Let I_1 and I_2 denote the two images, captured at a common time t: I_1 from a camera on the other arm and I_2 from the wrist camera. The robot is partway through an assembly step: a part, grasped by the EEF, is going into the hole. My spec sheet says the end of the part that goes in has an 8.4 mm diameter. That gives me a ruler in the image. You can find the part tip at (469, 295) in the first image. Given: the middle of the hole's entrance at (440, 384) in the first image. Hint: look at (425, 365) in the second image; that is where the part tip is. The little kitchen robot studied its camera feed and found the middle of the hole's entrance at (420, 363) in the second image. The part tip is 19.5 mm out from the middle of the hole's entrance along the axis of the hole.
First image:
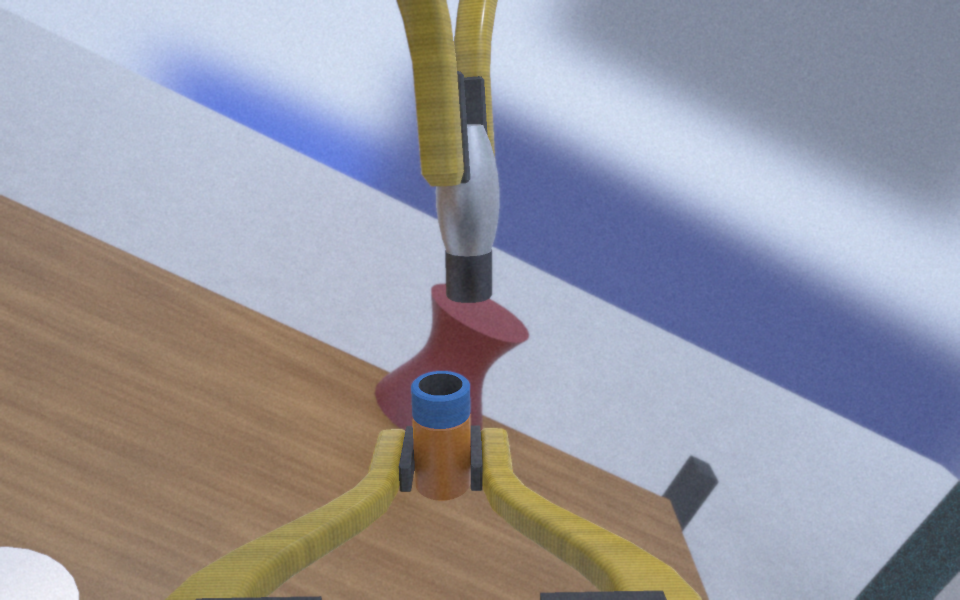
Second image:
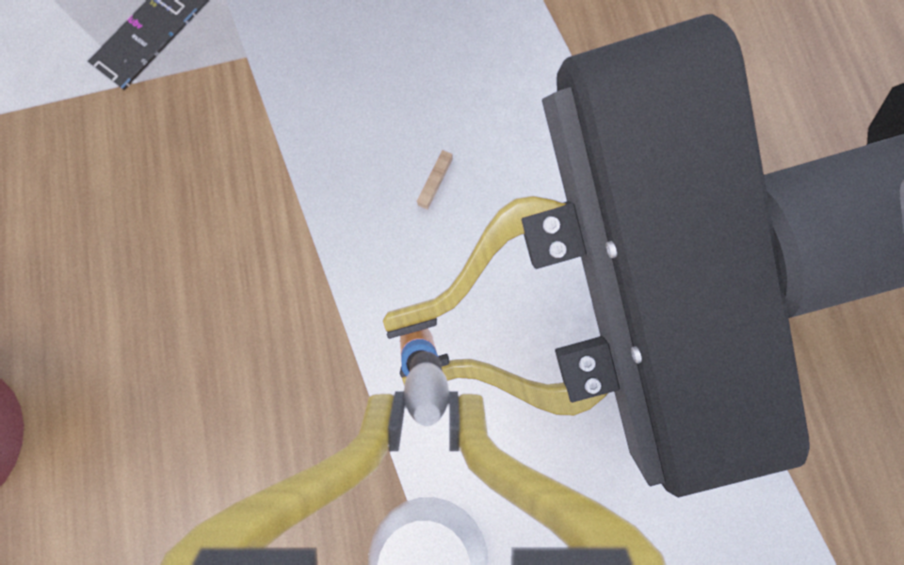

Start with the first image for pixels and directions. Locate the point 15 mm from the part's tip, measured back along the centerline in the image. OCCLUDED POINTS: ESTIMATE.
(467, 214)
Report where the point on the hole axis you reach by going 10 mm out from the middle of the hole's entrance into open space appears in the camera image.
(439, 338)
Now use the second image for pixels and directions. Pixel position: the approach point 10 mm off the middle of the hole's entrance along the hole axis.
(422, 375)
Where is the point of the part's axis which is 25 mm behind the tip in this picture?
(426, 405)
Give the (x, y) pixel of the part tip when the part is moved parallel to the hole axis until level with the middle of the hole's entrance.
(421, 344)
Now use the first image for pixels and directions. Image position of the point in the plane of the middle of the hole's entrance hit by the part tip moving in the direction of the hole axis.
(469, 389)
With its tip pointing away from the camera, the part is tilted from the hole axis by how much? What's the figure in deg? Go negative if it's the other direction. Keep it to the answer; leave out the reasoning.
-3.5
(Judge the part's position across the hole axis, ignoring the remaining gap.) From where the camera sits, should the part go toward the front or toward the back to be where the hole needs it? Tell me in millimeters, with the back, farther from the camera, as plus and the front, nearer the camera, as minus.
+2 mm
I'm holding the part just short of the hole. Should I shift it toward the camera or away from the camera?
I should shift it away from the camera.
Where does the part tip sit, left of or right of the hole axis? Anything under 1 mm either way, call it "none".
Right
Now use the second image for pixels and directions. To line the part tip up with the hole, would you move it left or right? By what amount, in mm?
Left, 1 mm
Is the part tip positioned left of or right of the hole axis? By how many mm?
Right, 1 mm
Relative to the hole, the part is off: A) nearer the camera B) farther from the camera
A
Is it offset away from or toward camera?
Toward
